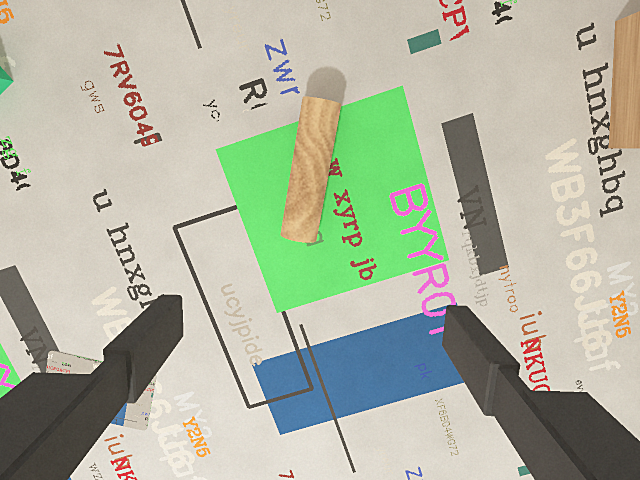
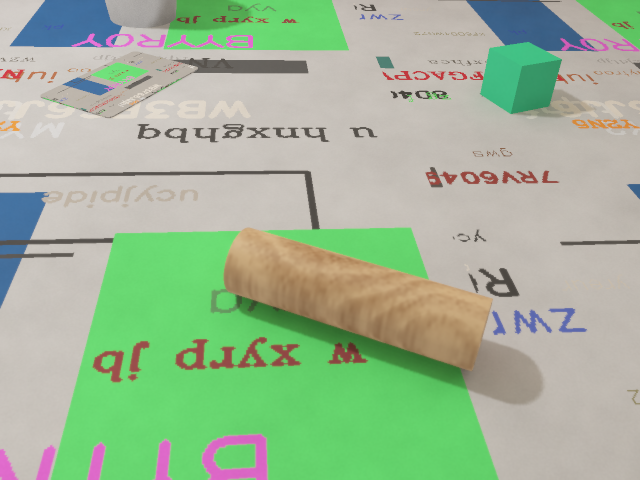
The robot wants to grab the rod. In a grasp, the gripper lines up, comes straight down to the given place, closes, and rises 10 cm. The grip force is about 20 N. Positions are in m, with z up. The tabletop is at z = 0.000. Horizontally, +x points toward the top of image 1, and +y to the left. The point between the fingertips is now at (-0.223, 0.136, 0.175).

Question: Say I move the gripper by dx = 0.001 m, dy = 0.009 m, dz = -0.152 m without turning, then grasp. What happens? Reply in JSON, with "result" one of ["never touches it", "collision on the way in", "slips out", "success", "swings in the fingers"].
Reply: {"result": "slips out"}

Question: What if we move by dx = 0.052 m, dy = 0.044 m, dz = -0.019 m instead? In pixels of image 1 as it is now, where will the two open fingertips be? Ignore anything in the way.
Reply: (59, 147) and (306, 157)

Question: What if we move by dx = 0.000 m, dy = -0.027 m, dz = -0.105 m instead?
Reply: (291, 241) and (438, 246)
